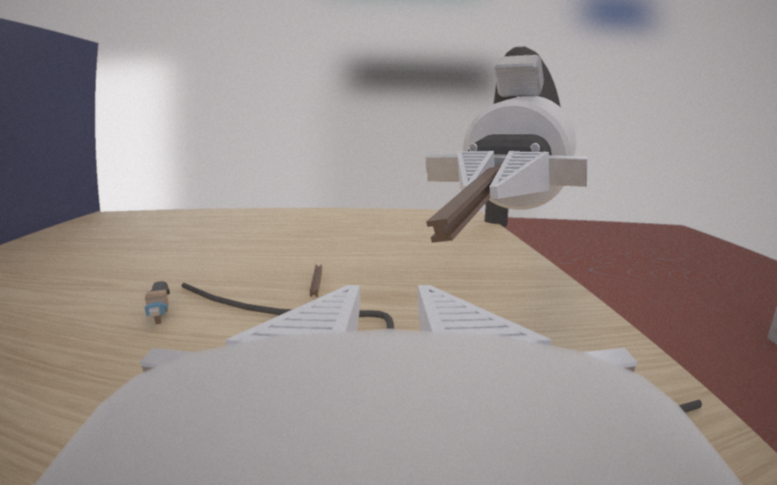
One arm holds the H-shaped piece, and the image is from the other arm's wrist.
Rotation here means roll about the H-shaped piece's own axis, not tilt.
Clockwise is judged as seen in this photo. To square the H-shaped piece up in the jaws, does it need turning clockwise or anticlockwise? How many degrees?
Clockwise, 11 deg

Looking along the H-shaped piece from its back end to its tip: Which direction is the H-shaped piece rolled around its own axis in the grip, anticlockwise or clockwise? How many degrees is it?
Clockwise, 11 deg

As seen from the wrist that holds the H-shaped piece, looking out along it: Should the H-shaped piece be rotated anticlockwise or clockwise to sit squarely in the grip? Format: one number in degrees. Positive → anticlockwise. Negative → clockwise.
11

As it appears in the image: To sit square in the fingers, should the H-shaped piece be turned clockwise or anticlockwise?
Clockwise
